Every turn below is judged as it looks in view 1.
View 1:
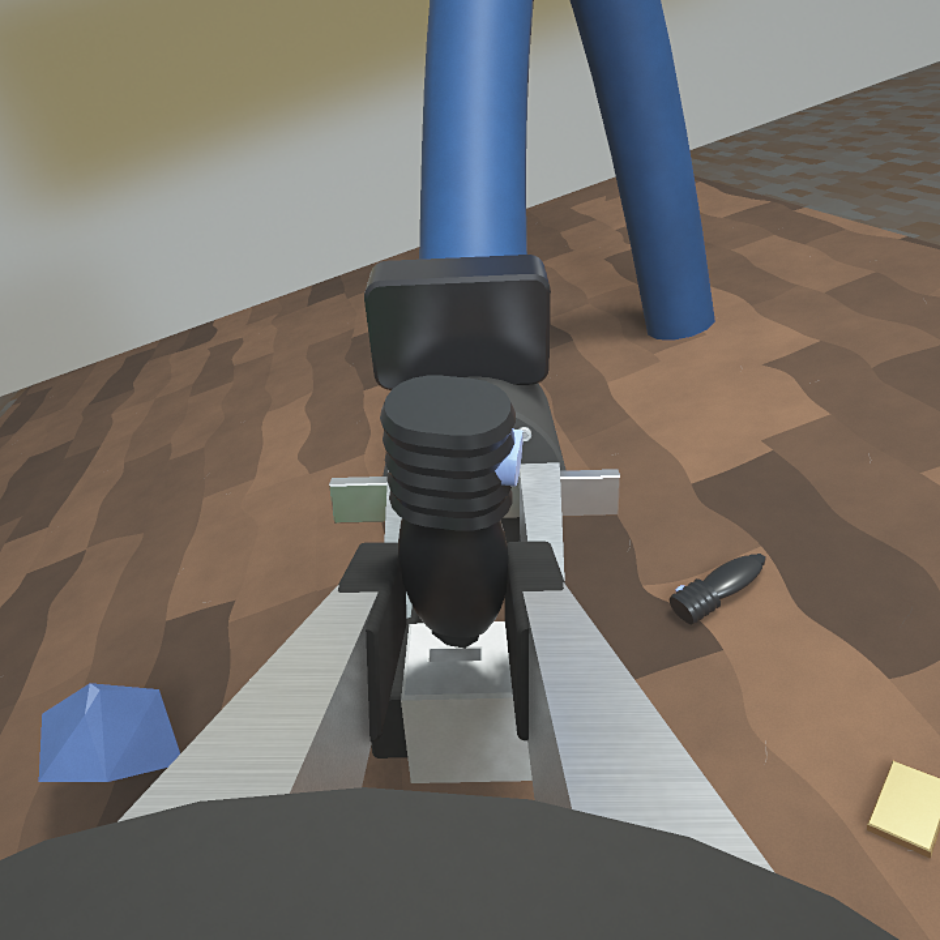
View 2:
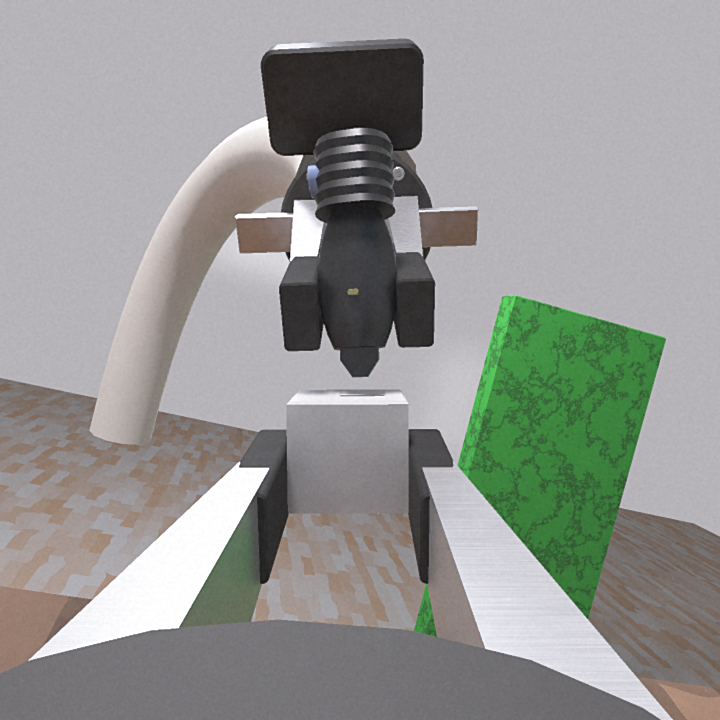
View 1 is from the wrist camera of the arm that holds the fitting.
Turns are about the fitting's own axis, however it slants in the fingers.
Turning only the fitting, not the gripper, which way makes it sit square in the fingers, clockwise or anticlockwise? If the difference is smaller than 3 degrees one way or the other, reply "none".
anticlockwise
